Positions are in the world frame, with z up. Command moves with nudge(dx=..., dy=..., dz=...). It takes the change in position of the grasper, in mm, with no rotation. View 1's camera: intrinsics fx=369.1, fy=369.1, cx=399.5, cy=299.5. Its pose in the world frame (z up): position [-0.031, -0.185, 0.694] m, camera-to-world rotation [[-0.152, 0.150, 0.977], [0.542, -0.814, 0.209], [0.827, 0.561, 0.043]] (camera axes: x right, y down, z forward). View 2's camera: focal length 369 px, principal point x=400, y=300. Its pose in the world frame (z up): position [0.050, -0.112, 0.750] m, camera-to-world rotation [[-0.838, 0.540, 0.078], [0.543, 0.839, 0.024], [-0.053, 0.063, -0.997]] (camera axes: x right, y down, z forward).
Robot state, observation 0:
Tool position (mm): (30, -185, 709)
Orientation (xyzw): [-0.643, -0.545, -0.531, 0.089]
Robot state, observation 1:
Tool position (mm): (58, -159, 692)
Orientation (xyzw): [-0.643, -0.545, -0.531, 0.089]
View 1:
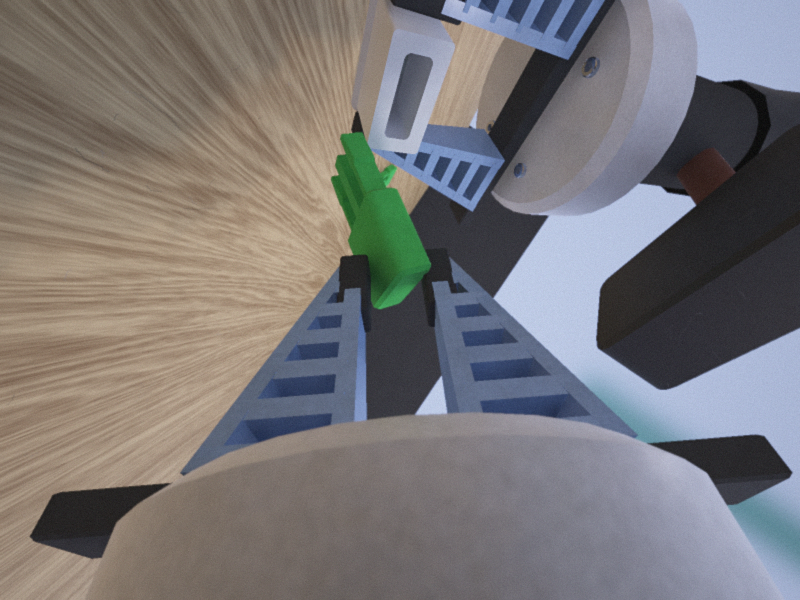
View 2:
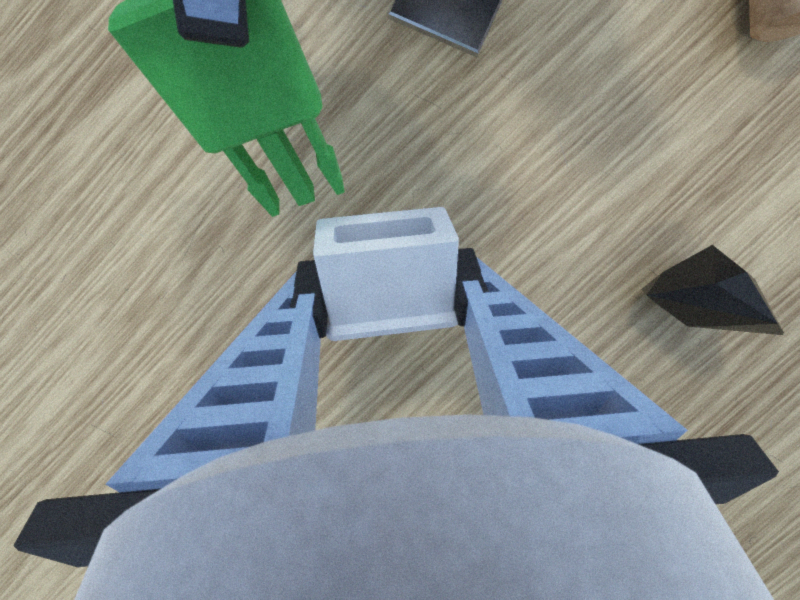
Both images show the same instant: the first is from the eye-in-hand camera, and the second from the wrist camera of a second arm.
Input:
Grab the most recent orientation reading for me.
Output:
[-0.643, -0.545, -0.531, 0.089]
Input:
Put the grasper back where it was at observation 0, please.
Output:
nudge(dx=-28, dy=-26, dz=17)
